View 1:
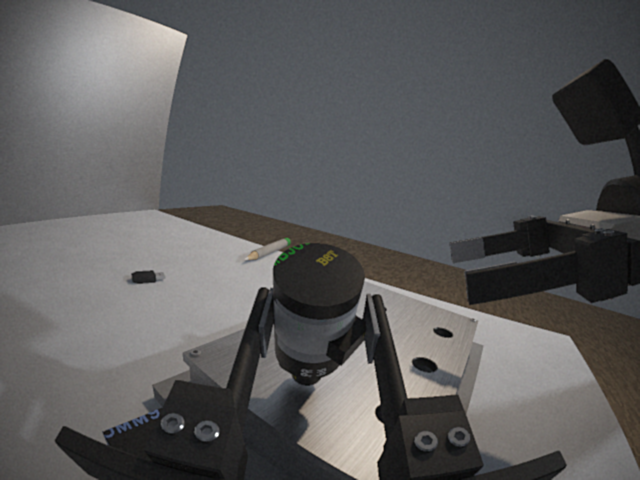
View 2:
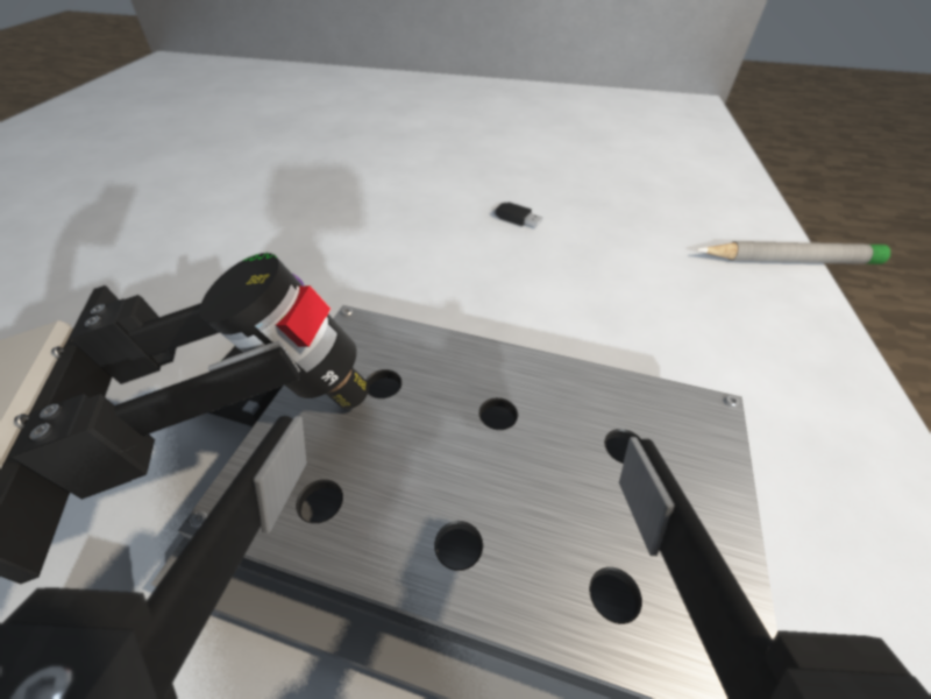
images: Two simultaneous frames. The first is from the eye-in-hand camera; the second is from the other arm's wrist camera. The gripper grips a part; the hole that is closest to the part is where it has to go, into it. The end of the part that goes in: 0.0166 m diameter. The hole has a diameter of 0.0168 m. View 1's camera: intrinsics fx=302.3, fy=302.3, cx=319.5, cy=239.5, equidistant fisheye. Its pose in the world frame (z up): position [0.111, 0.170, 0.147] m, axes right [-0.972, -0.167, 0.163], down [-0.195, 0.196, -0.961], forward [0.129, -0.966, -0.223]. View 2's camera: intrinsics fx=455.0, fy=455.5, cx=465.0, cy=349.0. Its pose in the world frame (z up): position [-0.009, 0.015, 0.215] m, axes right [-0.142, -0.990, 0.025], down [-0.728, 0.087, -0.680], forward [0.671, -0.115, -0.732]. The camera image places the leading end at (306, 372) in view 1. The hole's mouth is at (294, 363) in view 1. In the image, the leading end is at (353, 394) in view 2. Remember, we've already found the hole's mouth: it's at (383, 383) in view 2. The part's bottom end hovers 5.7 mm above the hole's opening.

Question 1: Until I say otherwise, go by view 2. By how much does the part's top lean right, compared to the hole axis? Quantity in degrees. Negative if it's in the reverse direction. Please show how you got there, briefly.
Leading end at (353, 394)
50 mm back along its center line: (282, 326)
If it were straight, that would be at (333, 313)
The difference has a component of 54.1 px left
At about 2.77 px/mm, that's 54.1 / 2.77 = 19.5 mm
Its top leans asin(19.5 / 50) = 23° that way, so its leading end points right
Final answer: -23
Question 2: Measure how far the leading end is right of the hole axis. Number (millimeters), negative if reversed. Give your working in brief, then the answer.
Leading end at (353, 394), hole at (383, 383)
Gap along the axis ≈ 5.7 mm
Pushed straight in, it lands at (355, 401)
Its miss has a component of 30.5 px left
Scale that way ≈ 2.15 px/mm
Offset = 30.5 / 2.15 = 14.2 mm
Final answer: -14.2
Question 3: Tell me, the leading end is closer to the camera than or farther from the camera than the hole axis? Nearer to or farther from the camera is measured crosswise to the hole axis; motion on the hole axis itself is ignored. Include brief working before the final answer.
View 2: leading end at (353, 394), hole at (383, 383)
View 1: leading end at (306, 372), hole at (294, 363)
Let g be the gap along the axis, d the offset away from view 2's camera, and s the offset to the right in view 2
s ≈ -14.2 mm
In view 2 it looks -2.3 mm out along the axis: 0.63 g + 0.77 d + 0.04 s = -2.3
In view 1 it looks 7.1 mm across the axis (right is positive): -1.0 d - 0.01 s = 7.1
Solving: g = 5.8 mm, d = -7.0 mm
Final answer: Closer
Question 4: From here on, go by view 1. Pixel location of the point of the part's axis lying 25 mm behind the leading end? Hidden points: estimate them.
(309, 347)
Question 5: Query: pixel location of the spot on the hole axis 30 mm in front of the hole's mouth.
(301, 318)
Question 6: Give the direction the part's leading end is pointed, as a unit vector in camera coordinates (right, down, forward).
[-0.09, 0.80, 0.59]
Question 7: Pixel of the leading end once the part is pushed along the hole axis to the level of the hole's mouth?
(305, 380)
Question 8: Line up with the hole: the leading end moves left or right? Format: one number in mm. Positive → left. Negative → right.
7.5
